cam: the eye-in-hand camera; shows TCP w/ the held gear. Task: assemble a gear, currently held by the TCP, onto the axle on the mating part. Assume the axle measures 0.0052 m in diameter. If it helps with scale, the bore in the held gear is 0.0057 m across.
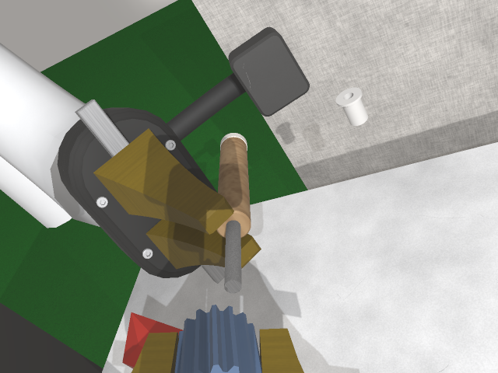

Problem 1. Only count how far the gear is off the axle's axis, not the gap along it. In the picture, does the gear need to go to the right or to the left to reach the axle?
It needs to go to the right.
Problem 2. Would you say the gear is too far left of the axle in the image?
Yes
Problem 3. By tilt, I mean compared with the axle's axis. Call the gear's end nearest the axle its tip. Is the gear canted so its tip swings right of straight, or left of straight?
Left
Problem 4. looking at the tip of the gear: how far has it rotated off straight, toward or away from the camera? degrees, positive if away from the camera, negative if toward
+15°
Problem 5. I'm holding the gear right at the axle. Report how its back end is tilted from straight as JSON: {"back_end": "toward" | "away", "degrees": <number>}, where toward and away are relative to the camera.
{"back_end": "toward", "degrees": 15}
